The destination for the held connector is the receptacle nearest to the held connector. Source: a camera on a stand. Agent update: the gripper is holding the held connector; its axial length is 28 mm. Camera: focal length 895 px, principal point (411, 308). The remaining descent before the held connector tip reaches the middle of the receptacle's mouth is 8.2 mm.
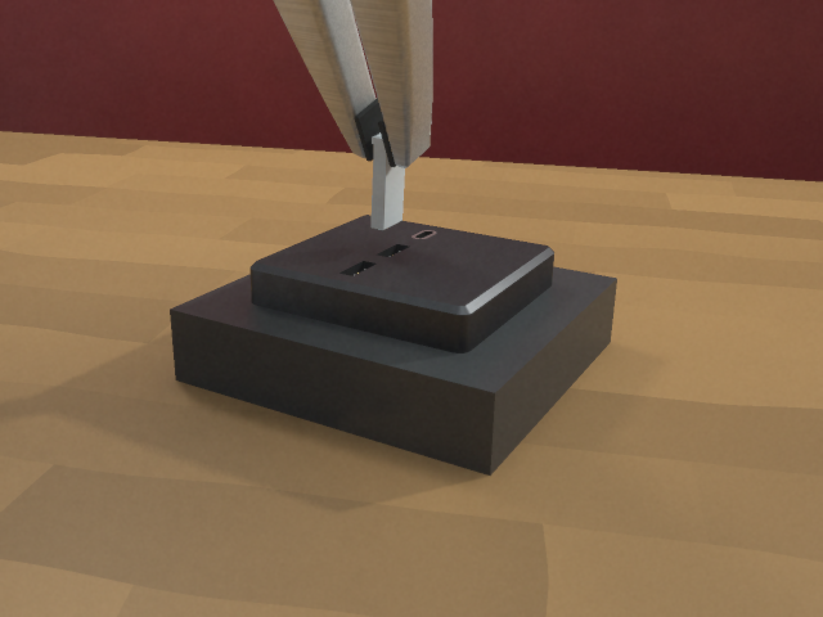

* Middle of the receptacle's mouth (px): (393, 250)
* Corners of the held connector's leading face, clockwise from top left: (370, 228), (390, 218), (402, 220), (383, 231)
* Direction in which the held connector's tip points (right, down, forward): [-0.05, 0.92, 0.38]
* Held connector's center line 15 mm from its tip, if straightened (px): (387, 176)
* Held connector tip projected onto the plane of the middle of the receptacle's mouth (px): (386, 249)

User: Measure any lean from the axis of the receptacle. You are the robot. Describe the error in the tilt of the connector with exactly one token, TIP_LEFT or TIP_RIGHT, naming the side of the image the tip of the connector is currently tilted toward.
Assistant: TIP_LEFT

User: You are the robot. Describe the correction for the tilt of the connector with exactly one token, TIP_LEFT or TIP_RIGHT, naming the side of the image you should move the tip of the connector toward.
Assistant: TIP_RIGHT

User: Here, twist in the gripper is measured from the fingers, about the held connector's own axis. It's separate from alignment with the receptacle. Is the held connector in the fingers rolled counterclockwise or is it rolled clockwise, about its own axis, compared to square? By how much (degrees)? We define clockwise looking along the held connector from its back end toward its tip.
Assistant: Counterclockwise, 12 degrees

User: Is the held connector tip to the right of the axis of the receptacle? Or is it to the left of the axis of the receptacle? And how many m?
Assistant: Left, 0.0021 m

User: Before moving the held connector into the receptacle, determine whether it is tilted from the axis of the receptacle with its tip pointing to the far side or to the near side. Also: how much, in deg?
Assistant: Far side, 1 degree

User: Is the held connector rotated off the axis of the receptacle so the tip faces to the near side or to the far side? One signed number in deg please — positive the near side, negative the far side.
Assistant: -1
